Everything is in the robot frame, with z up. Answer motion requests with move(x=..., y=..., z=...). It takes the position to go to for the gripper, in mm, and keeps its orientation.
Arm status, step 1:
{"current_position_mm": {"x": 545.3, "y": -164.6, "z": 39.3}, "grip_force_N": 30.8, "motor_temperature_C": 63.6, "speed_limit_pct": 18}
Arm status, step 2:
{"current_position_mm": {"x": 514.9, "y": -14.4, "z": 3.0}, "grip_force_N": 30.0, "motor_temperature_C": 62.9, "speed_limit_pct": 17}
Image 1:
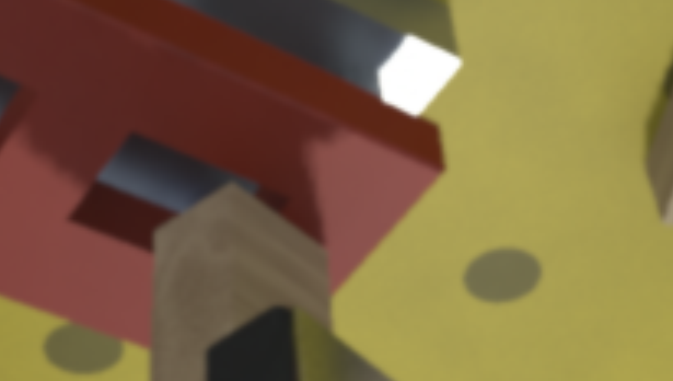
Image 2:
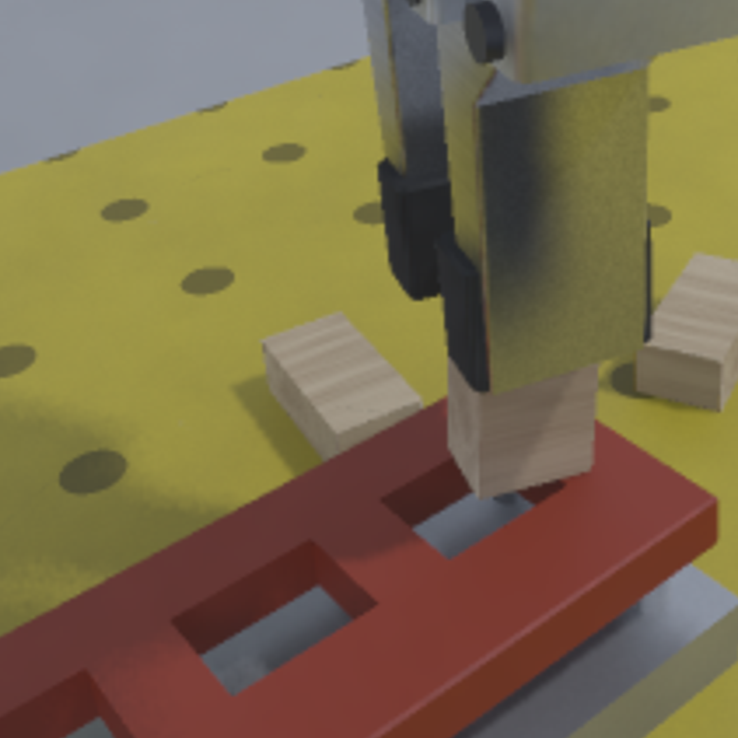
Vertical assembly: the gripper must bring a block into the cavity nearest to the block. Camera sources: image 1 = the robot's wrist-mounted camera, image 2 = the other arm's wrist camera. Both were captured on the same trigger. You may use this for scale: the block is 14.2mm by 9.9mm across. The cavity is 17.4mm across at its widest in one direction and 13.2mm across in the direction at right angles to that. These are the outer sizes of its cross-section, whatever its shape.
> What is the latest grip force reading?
30.0 N

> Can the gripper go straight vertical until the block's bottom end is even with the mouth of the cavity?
move(x=514.9, y=-14.4, z=2.2)
